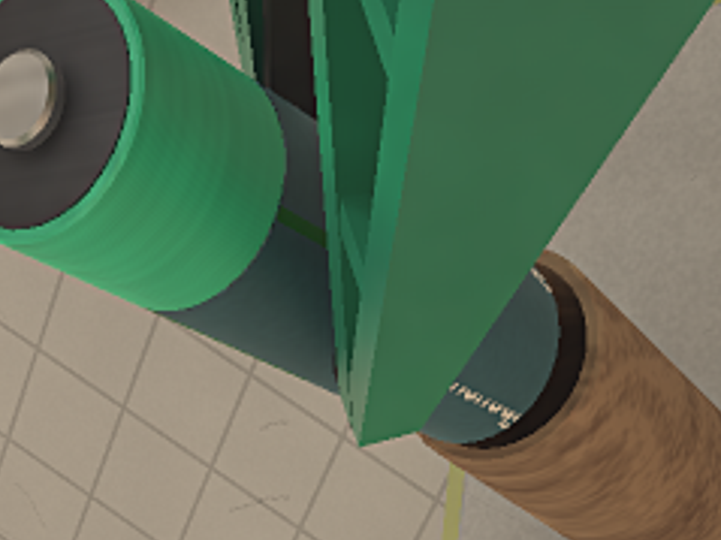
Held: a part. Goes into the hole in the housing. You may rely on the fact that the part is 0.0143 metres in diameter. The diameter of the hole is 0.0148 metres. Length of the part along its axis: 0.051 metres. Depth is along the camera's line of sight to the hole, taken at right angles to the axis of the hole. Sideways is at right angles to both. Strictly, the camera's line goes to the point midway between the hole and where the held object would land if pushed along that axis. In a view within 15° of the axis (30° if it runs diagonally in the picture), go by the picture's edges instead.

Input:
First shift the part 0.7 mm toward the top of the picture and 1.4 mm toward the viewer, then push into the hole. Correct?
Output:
Not yet. That move goes the wrong way. Tilt the part's back end 5° toward the top of the picture, pivoting on its tip. Shift the part 0.7 mm toward the top of the picture and 1.4 mm away from the viewer. Then push it straight in.
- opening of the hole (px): (496, 354)
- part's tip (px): (473, 347)
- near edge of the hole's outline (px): (562, 407)
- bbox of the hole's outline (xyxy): [410, 259, 587, 448]
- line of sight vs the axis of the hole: 31°
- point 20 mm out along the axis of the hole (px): (379, 259)
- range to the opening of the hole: 15.6 cm
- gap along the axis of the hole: 5.6 mm
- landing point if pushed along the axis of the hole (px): (503, 371)
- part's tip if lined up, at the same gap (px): (466, 329)
